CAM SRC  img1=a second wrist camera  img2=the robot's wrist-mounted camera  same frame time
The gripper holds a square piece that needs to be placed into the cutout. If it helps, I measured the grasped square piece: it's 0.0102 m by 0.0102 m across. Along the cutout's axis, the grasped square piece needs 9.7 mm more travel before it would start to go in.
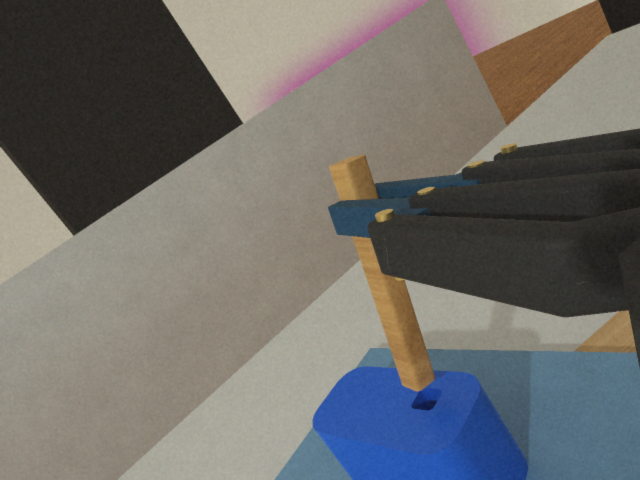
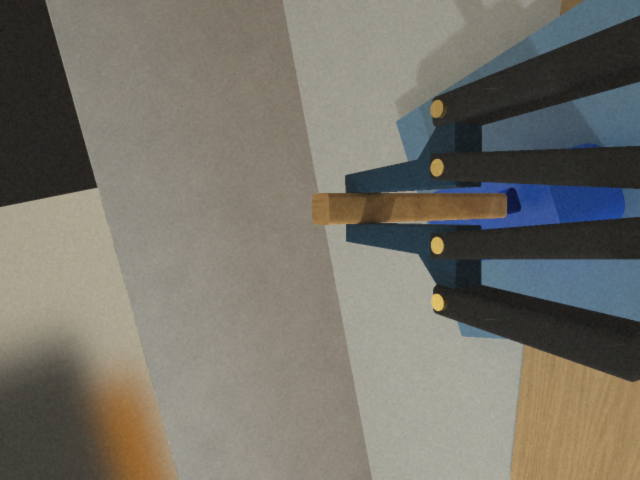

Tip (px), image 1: (418, 380)
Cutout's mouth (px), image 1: (426, 398)
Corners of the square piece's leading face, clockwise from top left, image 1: (400, 384), (418, 370), (437, 377), (418, 392)
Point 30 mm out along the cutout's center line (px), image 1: (388, 340)
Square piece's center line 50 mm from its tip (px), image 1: (379, 262)
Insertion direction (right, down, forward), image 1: [0.53, 0.80, 0.27]
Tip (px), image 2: (496, 205)
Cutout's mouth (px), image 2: (509, 201)
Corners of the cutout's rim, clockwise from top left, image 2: (496, 192), (514, 186), (522, 210), (503, 215)
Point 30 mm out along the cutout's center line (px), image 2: (457, 217)
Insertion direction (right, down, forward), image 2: [0.87, -0.26, 0.43]
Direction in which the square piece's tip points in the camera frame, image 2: [0.85, -0.05, 0.53]
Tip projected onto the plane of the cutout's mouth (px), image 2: (512, 200)
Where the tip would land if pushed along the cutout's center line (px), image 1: (430, 399)
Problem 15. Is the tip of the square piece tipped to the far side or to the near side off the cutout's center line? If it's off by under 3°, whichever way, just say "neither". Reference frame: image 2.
Far side
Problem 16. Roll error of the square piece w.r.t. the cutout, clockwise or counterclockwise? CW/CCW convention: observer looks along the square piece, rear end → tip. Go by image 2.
Clockwise
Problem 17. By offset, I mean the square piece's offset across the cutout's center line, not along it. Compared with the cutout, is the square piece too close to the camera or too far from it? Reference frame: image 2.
Too close
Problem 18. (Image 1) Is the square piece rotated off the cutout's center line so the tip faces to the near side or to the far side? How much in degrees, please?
Near side, 0.8°
